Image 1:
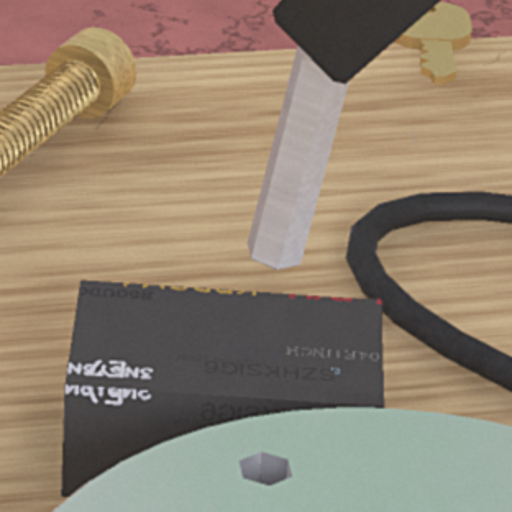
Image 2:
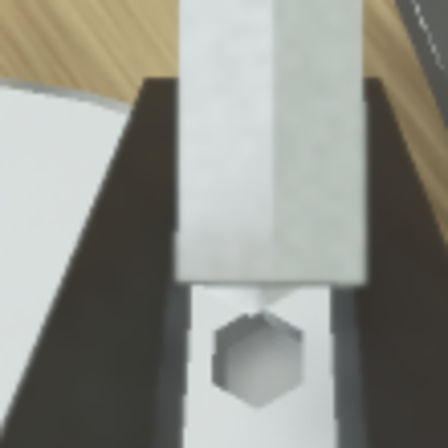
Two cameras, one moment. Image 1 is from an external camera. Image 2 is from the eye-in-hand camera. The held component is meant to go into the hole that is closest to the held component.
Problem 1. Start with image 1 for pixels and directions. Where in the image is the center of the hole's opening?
(265, 468)
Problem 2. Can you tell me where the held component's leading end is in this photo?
(272, 256)
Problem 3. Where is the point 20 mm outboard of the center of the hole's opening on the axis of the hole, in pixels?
(273, 373)
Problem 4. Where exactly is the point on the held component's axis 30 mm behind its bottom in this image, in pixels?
(313, 100)
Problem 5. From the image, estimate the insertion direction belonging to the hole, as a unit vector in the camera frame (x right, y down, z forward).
[-0.05, 0.87, 0.49]
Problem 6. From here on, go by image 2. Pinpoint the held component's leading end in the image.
(251, 254)
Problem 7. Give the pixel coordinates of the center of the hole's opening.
(257, 357)
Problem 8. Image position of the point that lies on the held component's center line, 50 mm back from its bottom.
(261, 214)
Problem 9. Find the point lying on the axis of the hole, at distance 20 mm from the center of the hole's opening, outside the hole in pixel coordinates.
(237, 327)
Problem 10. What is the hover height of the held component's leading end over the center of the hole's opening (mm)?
41.0 mm
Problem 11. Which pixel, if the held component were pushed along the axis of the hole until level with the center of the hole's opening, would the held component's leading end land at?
(290, 329)
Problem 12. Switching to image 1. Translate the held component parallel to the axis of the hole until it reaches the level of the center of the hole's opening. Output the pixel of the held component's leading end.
(257, 454)
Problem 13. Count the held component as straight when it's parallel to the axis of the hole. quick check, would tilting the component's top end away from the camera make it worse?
yes
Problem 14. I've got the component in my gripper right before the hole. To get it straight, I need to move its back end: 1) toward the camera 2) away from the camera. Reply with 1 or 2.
1
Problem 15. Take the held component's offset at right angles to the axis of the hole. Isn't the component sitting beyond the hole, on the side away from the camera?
Yes
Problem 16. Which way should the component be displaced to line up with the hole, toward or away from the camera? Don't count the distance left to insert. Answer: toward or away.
toward
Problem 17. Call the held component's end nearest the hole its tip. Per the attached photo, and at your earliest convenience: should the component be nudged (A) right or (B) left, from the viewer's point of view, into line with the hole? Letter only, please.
A
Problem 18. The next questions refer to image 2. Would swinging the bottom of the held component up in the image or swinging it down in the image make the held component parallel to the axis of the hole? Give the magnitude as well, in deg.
down, 8°
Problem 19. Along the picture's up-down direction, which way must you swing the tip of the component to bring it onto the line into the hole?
Downward
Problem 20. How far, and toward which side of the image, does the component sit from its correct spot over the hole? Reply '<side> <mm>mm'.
right 3.1mm
